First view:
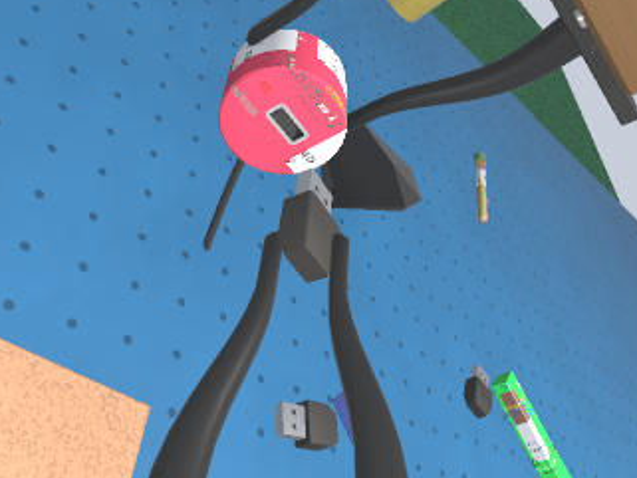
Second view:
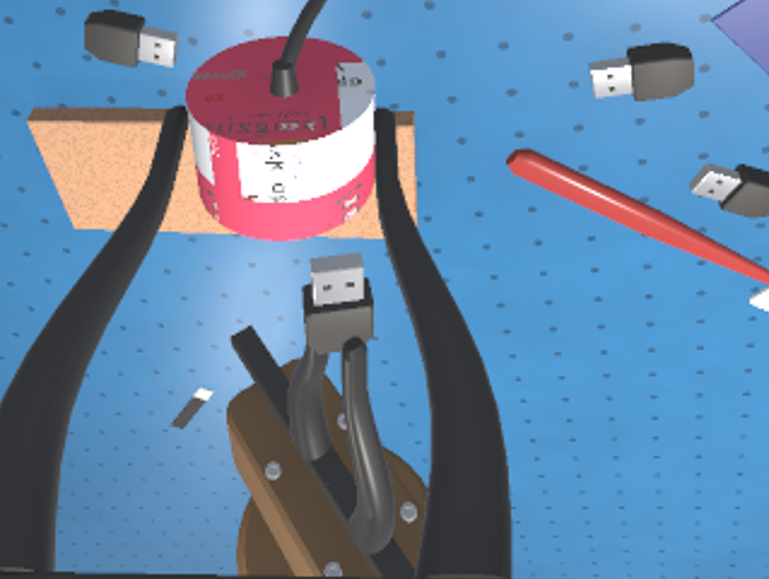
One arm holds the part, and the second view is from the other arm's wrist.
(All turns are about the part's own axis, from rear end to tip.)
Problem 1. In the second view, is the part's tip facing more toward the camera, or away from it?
toward
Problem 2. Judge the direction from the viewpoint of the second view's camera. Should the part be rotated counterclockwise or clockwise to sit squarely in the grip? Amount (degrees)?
counterclockwise, 26°
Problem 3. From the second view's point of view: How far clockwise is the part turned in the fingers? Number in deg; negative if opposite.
26
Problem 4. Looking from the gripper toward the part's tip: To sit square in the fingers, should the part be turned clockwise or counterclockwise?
clockwise
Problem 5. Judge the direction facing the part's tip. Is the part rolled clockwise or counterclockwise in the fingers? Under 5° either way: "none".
clockwise
